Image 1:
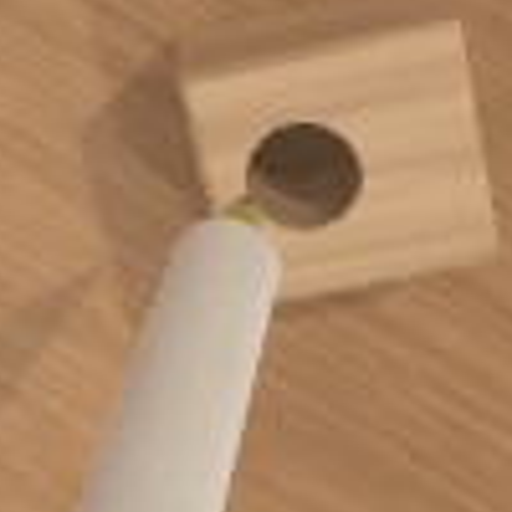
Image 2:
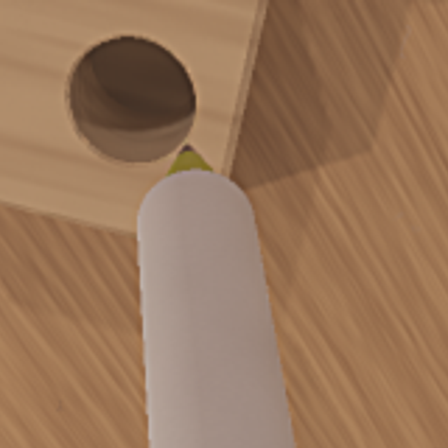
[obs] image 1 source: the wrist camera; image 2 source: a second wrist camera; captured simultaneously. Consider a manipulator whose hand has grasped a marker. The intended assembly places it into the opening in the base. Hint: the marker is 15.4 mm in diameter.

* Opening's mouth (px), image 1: [303, 178]
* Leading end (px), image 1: [246, 198]
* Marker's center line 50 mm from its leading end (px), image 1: [201, 342]
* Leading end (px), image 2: [187, 149]
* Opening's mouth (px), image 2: [132, 102]
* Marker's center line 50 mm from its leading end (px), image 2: [206, 309]
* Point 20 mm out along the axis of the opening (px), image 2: [116, 149]
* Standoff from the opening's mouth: 8.3 mm
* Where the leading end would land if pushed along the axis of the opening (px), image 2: [192, 129]
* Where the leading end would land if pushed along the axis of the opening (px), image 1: [244, 180]
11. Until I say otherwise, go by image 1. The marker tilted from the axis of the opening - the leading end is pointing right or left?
Right
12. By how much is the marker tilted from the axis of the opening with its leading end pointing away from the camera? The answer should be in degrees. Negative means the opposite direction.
0
